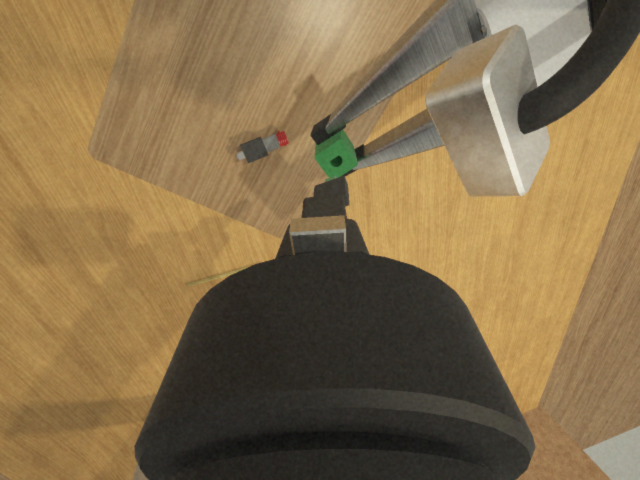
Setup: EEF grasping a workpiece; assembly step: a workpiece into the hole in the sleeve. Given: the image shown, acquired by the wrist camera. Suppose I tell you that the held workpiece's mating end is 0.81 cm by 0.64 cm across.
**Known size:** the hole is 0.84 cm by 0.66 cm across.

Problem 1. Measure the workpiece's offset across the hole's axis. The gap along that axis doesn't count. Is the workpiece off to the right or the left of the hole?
It's off to the left.
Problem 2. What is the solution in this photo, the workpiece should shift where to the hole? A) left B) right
B
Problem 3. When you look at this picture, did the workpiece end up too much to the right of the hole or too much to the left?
left
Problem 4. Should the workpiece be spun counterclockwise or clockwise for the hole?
Counterclockwise
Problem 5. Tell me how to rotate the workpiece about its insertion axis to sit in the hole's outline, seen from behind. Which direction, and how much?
Counterclockwise, 13 degrees
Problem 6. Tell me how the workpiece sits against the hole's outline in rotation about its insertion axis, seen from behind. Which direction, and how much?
Clockwise, 13 degrees
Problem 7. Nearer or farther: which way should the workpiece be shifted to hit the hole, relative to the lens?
Nearer
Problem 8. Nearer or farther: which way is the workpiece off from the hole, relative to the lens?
Farther
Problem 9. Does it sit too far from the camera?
Yes.
